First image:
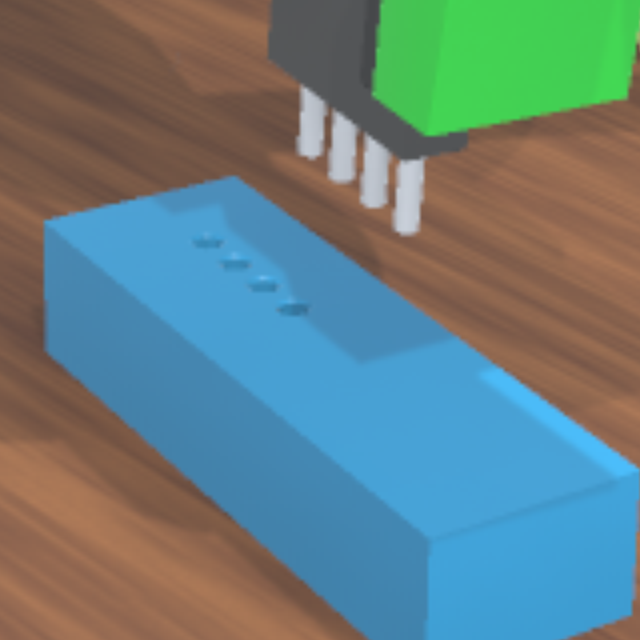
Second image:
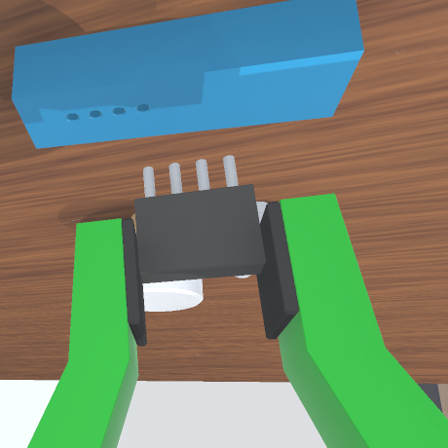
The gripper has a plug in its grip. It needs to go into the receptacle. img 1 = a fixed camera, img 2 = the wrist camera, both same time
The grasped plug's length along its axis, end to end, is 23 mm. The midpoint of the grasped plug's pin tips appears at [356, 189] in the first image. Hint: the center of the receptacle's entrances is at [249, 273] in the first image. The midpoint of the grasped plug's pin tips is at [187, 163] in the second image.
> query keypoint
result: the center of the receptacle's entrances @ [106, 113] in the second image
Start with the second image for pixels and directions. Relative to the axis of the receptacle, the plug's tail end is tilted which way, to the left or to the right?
Right
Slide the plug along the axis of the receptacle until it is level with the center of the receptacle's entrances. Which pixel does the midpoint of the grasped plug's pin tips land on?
[184, 101]
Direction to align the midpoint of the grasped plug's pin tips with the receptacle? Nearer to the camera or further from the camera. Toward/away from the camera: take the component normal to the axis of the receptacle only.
Further
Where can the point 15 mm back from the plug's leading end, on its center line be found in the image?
[195, 232]
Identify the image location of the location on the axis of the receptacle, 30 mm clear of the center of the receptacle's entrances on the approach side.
[105, 243]
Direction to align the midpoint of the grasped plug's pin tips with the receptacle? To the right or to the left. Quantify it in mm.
16.1 mm left
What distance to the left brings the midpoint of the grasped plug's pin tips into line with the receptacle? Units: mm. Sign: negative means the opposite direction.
16.1
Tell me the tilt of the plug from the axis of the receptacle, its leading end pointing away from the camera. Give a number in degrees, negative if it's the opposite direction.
2
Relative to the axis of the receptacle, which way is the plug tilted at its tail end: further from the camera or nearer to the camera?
Nearer
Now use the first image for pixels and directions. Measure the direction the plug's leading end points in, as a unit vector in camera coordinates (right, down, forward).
[-0.12, 0.91, 0.39]
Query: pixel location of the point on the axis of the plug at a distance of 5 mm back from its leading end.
[361, 135]
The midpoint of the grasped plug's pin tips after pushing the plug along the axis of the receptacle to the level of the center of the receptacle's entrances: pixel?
[353, 344]
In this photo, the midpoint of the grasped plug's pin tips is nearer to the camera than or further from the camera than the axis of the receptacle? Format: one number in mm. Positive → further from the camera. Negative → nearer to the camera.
-13.4
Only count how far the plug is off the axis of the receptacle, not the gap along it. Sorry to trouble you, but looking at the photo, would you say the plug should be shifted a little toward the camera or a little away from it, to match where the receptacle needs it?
away
